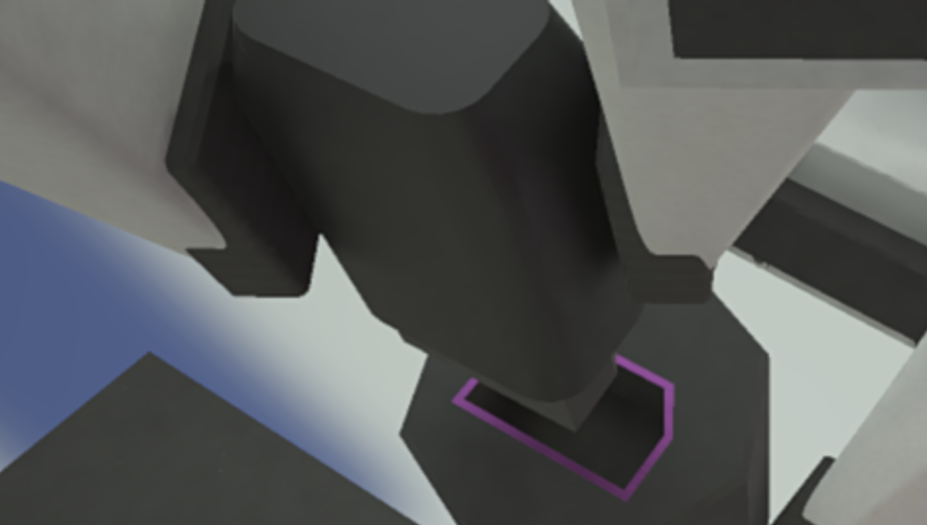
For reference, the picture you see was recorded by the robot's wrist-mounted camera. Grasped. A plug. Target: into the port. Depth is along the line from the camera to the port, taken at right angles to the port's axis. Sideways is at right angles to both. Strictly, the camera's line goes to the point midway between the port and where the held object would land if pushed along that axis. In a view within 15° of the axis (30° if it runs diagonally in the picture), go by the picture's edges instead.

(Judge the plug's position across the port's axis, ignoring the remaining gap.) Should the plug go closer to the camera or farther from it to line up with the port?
Closer
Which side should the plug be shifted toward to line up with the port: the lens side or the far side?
the lens side
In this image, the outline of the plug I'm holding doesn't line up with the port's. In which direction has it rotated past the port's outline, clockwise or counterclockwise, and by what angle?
Counterclockwise, 2.0°.
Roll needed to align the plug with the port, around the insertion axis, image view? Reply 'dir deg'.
cw 2.0
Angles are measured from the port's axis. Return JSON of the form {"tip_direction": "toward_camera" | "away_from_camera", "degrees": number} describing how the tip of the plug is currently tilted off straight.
{"tip_direction": "away_from_camera", "degrees": 1.9}
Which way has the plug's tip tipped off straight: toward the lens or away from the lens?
Away from the lens, by 1.9°.
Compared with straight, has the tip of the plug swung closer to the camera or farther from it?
farther
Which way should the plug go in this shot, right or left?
It should go right.
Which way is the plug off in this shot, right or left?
It's off to the left.
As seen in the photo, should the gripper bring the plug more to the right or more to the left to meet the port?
It should bring it more to the right.
